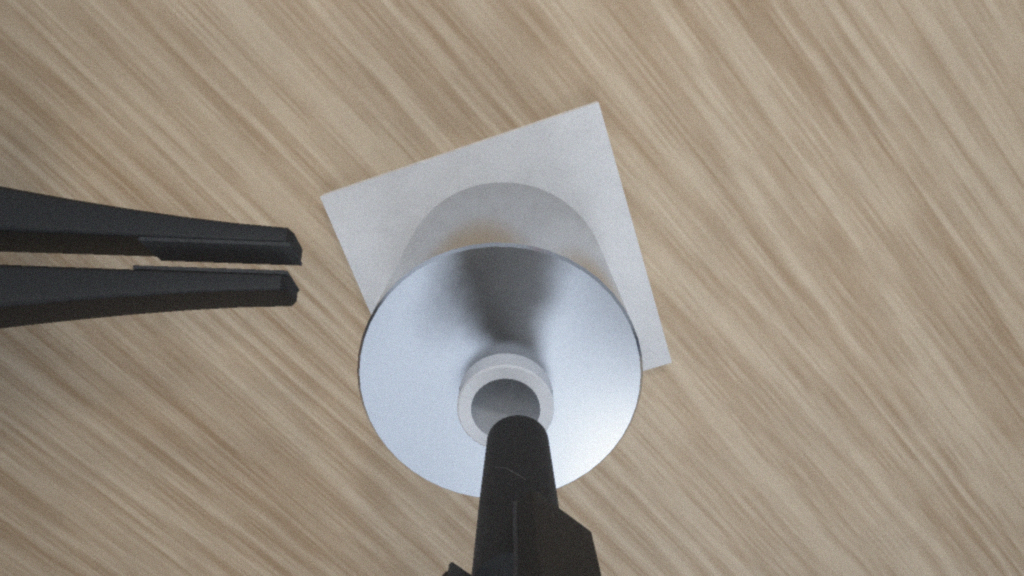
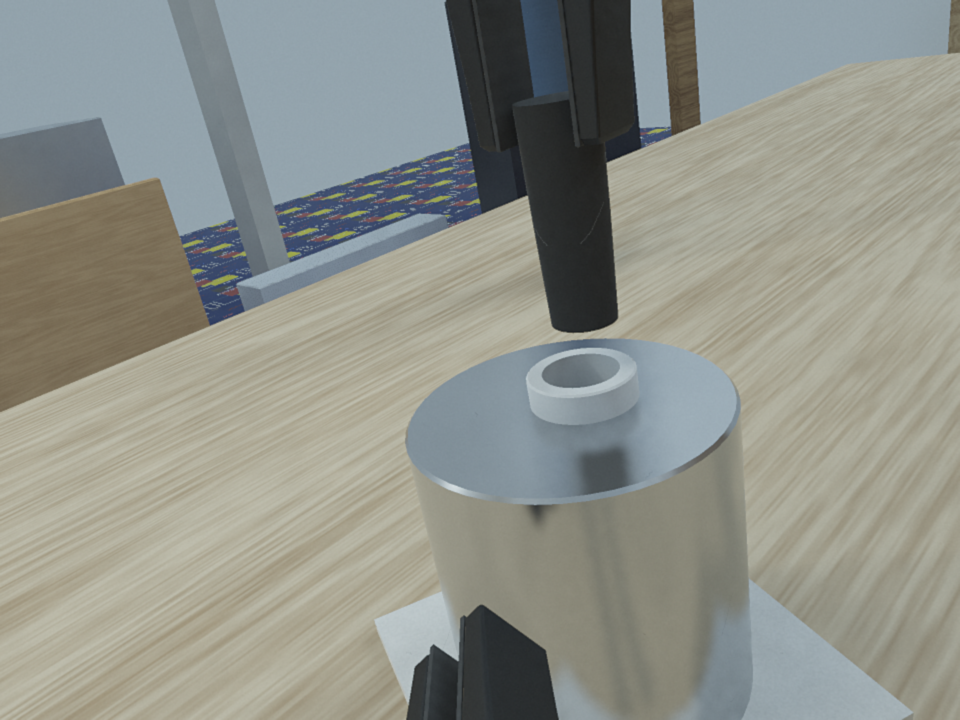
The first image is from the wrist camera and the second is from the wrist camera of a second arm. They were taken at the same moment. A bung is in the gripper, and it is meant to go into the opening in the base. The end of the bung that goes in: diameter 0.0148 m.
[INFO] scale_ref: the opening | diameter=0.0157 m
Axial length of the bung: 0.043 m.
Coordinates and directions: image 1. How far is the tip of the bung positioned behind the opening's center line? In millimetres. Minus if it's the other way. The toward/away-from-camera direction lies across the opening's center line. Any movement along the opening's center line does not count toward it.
3
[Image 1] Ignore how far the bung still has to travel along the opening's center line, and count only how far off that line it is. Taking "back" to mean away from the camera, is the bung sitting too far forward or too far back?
too far back
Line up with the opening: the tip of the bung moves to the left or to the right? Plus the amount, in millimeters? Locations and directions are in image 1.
3 mm left
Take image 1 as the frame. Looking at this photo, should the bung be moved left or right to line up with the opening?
It should be moved left.
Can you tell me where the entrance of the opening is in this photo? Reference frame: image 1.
(505, 409)
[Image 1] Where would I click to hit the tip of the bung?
(517, 442)
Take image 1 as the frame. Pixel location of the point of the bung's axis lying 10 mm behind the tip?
(518, 469)
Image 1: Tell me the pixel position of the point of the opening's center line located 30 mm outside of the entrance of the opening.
(504, 491)
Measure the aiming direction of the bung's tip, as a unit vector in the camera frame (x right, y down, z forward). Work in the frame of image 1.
[0.00, -0.34, 0.94]
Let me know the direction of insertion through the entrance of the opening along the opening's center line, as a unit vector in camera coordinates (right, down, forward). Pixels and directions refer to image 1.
[0.00, -0.34, 0.94]
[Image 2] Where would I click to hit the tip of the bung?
(584, 319)
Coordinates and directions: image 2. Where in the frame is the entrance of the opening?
(580, 370)
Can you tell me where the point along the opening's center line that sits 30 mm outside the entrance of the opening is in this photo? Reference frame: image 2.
(560, 224)
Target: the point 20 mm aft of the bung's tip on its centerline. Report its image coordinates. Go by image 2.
(571, 221)
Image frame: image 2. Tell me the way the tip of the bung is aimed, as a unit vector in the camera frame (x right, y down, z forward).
[0.17, 0.90, 0.39]
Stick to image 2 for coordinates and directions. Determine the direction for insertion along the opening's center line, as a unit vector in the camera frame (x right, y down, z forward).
[0.17, 0.90, 0.39]
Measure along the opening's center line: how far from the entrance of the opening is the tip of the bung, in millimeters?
9 mm
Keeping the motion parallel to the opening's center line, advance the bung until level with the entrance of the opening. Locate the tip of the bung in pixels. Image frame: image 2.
(590, 362)
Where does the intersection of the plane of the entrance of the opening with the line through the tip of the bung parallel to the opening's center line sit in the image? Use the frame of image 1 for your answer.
(517, 419)
